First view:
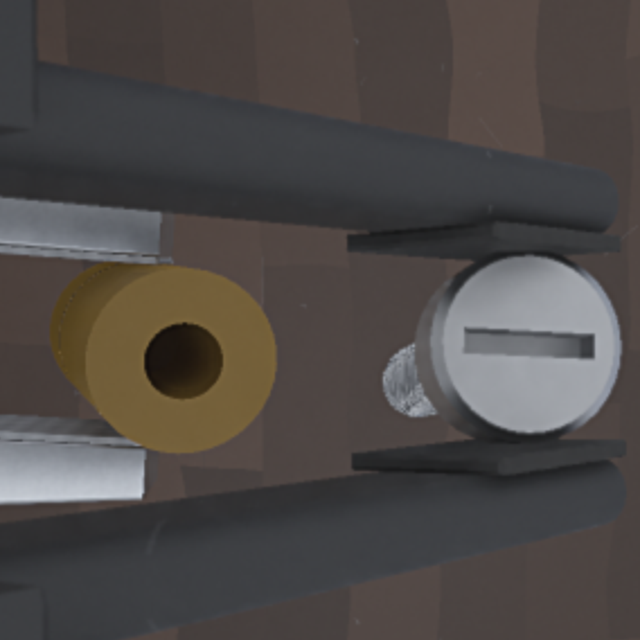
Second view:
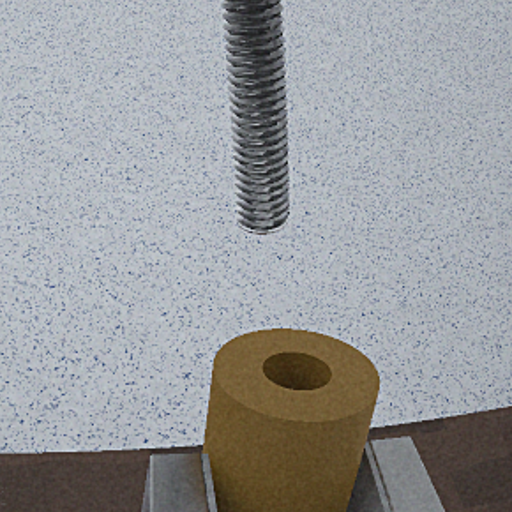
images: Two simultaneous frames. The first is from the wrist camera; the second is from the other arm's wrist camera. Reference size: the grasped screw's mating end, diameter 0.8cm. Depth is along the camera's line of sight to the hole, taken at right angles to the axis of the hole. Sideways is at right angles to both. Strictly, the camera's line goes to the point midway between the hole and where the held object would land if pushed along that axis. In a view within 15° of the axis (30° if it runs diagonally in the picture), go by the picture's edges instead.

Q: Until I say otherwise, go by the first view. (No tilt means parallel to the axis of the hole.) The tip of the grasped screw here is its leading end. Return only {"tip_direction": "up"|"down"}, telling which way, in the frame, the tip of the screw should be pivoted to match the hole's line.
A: {"tip_direction": "up"}
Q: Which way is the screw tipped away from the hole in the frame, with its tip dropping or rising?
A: dropping
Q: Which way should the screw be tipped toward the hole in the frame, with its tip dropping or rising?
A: rising
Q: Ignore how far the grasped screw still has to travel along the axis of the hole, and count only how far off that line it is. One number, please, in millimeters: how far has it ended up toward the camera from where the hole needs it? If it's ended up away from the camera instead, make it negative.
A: -22.7 mm
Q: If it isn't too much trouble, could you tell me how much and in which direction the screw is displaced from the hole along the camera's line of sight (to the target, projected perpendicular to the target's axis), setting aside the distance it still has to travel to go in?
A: 22.7 mm away from the camera
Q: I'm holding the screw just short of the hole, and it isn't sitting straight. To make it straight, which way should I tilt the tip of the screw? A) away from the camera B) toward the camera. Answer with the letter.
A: B
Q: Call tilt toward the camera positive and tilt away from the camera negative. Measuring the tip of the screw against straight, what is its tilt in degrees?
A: -12.2°
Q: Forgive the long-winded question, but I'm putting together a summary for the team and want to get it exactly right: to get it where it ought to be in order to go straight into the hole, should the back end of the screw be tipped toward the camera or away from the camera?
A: Away
